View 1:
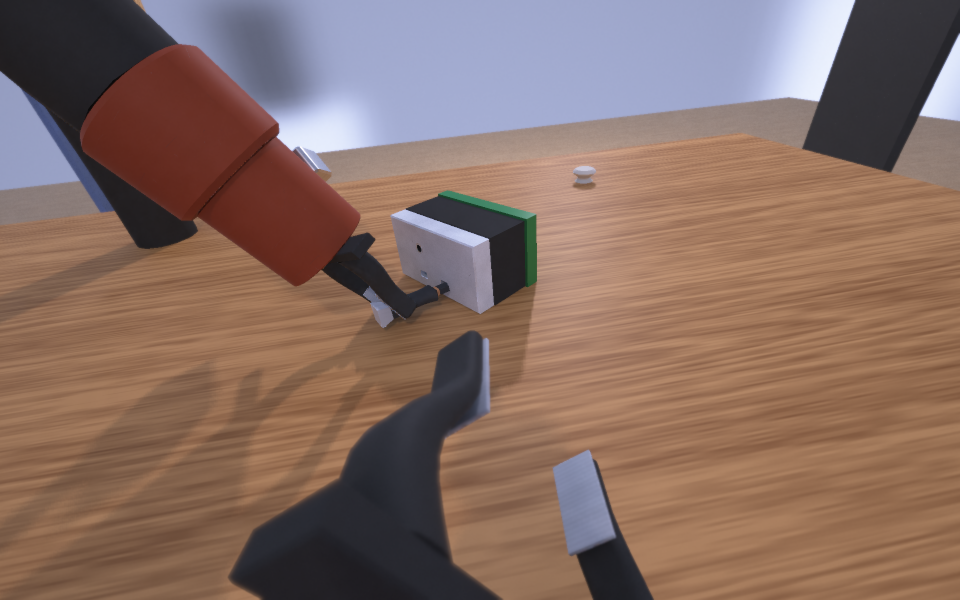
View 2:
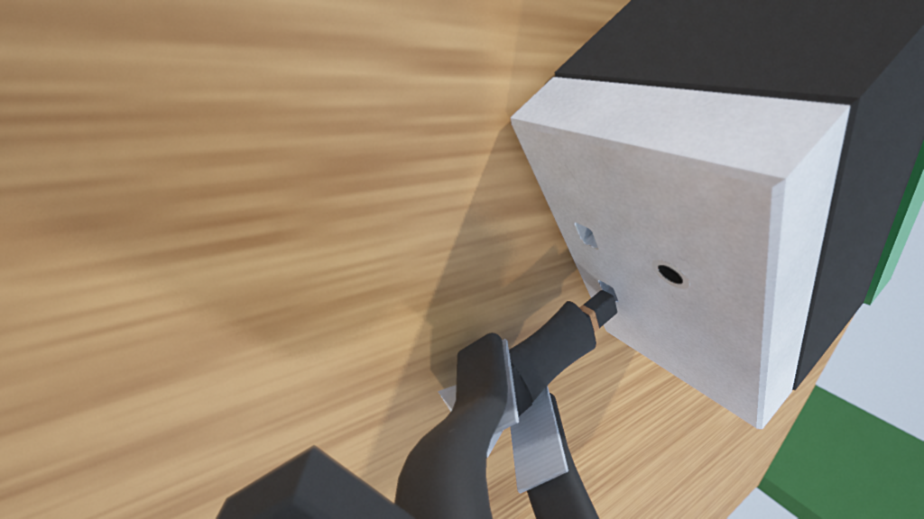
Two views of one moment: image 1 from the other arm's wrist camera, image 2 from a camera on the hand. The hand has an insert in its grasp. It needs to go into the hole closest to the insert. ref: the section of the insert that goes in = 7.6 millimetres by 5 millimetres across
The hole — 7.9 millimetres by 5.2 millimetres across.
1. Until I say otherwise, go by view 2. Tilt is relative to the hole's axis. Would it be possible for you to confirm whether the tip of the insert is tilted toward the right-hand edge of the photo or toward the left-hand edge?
It is tilted toward the right-hand edge.

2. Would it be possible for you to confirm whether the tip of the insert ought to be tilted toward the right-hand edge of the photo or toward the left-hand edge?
It ought to be tilted toward the left-hand edge.
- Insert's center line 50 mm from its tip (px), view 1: [383, 312]
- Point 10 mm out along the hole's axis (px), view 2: [585, 316]
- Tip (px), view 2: [609, 301]
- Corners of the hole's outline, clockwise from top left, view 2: [597, 279], [612, 287], [618, 302], [604, 294]

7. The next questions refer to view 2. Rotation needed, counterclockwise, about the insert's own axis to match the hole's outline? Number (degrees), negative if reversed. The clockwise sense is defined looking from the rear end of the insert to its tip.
-7.0
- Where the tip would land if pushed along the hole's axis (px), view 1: [448, 286]

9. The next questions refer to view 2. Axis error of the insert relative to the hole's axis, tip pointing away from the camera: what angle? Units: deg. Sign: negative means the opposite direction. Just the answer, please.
10.0

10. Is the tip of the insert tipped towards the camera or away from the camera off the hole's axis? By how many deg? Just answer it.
Away, 10.0°
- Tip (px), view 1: [447, 286]
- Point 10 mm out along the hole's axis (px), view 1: [433, 290]
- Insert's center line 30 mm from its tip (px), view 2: [533, 364]
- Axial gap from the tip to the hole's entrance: 0.9 mm
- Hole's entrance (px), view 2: [608, 291]

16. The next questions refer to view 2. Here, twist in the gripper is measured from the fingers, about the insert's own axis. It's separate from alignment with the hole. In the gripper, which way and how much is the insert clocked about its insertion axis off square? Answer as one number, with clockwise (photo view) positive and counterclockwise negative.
14.4°

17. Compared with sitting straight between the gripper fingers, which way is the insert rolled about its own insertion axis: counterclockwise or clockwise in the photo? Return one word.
clockwise
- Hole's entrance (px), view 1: [444, 284]

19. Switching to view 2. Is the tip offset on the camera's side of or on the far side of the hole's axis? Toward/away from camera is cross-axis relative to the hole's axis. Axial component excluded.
Far side

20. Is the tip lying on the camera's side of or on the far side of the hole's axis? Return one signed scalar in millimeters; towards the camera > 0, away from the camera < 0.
-3.6
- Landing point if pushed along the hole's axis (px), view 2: [611, 298]

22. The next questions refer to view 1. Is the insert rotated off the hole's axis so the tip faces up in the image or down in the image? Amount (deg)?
Down, 6.4°

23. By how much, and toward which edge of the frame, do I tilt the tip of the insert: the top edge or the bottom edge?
6.4° toward the top edge
